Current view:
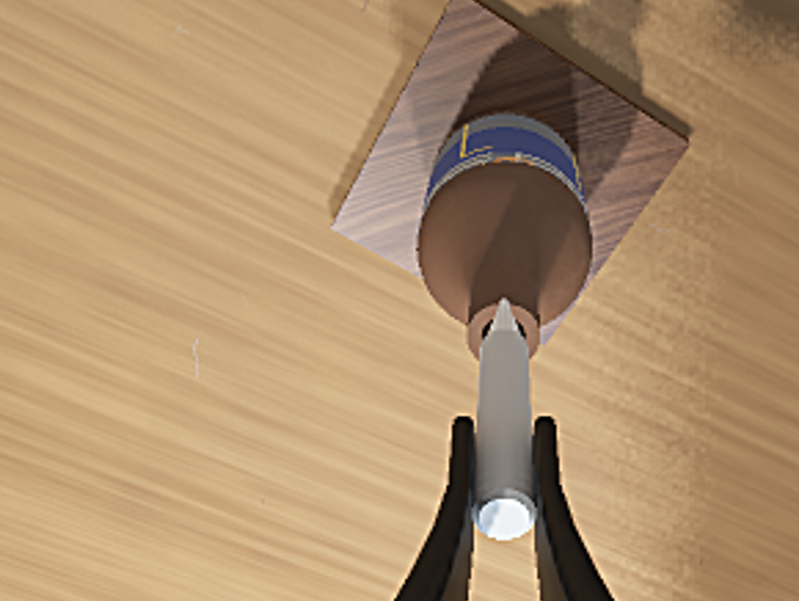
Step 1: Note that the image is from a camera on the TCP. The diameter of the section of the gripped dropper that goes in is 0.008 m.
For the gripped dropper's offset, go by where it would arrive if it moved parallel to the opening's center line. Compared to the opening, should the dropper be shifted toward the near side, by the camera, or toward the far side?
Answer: Toward the far side, 8.4 mm.
